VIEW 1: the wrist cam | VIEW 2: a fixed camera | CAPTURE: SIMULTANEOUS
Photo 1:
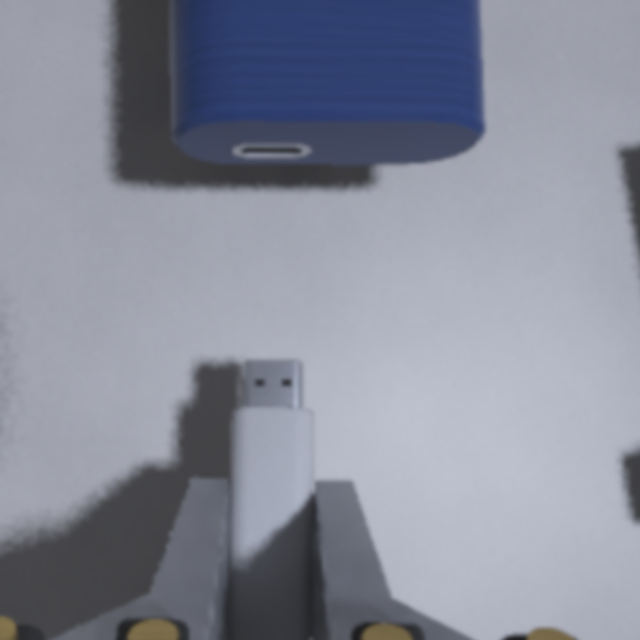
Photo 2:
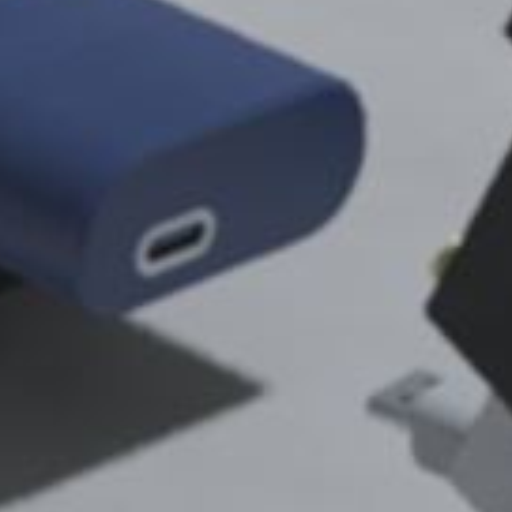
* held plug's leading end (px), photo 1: [273, 360]
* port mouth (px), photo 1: [271, 150]
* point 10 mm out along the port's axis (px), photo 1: [273, 222]
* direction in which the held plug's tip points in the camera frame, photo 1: [0.02, -0.99, 0.16]
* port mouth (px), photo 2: [175, 242]
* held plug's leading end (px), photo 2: [393, 391]
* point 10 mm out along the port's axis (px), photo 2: [252, 279]
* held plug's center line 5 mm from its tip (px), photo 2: [433, 408]
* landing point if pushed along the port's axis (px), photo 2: [173, 283]
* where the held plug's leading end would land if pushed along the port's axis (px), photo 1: [269, 161]

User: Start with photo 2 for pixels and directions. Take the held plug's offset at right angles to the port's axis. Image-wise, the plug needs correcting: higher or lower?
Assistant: Higher

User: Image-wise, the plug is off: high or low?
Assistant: Low

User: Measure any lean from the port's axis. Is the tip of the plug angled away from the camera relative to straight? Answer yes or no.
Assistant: yes

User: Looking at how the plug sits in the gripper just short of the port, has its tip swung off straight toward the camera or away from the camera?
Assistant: Its tip has swung 5° away from the camera.

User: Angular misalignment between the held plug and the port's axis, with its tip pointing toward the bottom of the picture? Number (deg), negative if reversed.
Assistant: 3

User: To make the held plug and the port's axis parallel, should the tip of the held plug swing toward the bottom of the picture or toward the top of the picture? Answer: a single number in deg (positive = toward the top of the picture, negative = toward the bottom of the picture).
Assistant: 3

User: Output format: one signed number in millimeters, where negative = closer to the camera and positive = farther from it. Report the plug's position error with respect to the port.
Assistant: 2.6

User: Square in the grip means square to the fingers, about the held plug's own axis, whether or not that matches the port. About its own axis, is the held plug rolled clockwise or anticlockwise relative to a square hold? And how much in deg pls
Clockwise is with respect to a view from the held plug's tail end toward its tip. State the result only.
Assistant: anticlockwise, 2 deg

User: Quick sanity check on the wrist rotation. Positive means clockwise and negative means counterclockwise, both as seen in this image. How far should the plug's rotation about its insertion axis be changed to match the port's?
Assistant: 7°

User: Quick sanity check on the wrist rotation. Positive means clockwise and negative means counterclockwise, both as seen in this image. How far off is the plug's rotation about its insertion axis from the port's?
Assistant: -7°

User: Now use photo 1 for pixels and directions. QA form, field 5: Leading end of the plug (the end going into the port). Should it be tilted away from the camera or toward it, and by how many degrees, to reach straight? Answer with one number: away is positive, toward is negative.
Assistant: -5°

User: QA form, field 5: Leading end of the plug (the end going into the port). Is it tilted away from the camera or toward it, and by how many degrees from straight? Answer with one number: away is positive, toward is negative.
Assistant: 5°
